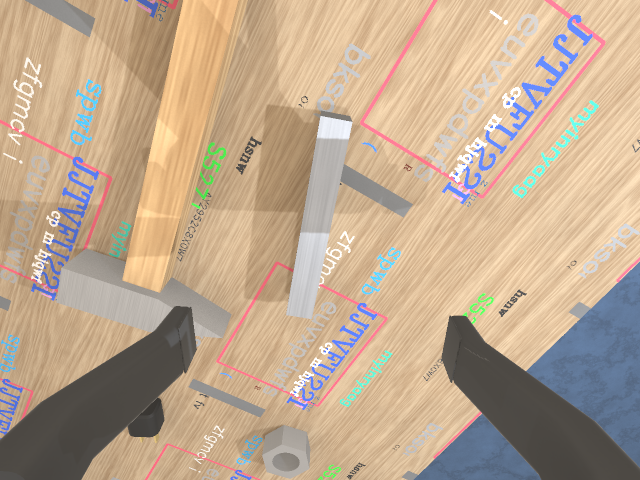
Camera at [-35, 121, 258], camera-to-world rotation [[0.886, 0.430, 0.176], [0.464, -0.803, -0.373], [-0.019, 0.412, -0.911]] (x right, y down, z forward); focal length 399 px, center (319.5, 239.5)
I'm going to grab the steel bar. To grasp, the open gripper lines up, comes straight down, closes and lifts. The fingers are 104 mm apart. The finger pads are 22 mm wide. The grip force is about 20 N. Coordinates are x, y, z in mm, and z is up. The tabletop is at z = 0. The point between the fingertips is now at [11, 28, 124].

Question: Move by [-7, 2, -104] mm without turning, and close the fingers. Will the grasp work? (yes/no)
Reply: yes

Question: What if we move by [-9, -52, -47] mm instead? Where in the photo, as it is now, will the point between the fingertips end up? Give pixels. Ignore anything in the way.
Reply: [265, 340]

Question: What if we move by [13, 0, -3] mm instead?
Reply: [346, 340]

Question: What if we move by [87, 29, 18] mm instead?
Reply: [552, 395]

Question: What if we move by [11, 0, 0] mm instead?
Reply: [342, 343]

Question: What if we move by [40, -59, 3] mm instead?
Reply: [336, 457]

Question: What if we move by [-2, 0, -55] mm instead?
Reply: [318, 268]

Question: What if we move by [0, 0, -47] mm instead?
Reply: [321, 276]
